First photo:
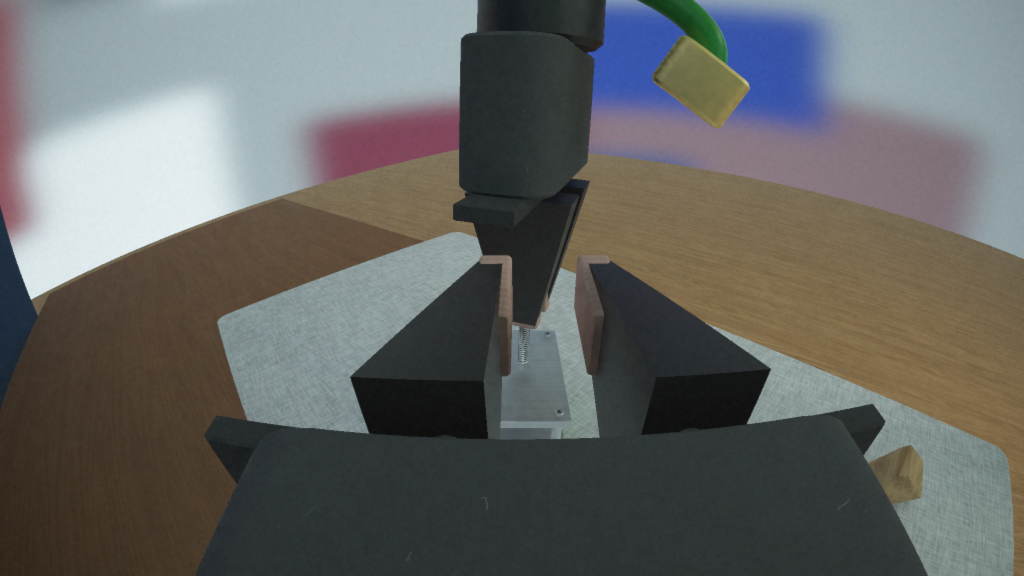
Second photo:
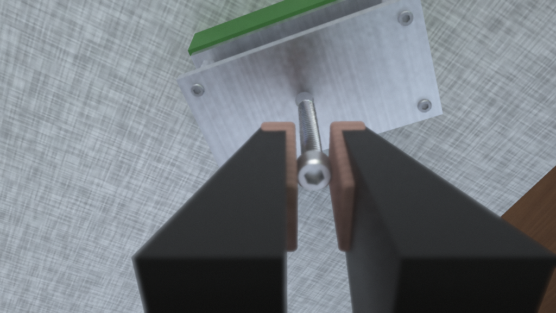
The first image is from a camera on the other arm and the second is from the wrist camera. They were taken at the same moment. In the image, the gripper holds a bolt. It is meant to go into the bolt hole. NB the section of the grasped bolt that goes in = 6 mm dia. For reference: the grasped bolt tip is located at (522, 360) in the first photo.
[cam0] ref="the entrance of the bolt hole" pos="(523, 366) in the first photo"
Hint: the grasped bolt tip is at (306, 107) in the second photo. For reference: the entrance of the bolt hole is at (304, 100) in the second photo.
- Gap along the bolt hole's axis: 4.3 mm
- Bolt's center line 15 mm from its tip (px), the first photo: (523, 338)
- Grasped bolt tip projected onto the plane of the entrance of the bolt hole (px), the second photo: (306, 102)
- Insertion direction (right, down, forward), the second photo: [0.02, -0.50, 0.87]
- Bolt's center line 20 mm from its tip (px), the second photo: (309, 134)
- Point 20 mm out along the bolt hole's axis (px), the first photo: (525, 337)
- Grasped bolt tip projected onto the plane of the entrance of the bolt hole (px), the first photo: (522, 367)
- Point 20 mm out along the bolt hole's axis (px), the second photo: (306, 126)
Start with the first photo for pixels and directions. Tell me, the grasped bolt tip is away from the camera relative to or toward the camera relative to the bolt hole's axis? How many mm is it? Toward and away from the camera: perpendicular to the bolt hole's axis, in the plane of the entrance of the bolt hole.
0.4 mm toward
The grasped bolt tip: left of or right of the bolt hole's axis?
Left
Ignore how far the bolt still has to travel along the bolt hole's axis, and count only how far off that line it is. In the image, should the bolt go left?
No
